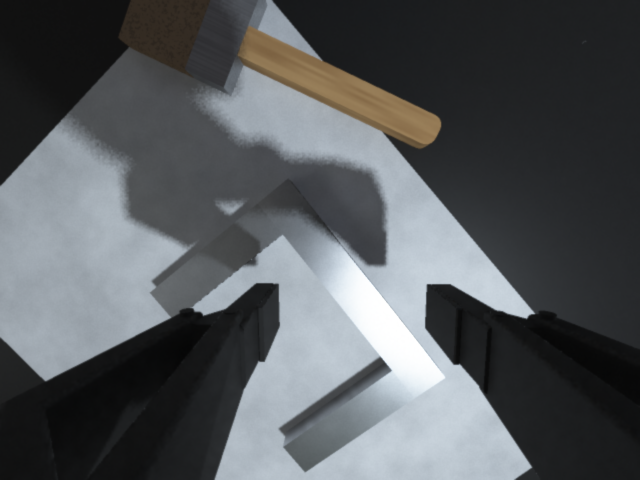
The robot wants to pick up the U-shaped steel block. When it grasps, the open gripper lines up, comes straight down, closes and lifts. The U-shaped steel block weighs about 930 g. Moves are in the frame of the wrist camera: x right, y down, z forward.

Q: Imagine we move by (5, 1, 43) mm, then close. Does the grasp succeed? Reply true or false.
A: false

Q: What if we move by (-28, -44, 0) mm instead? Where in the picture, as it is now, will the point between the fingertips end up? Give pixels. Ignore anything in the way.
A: (295, 217)

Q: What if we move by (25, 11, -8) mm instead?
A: (407, 333)

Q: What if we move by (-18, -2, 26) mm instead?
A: (316, 291)

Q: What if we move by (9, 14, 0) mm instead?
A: (370, 333)

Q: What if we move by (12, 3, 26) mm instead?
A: (366, 300)

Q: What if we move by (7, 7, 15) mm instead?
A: (361, 312)

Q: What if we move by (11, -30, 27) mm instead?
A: (365, 244)

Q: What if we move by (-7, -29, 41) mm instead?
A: (332, 244)
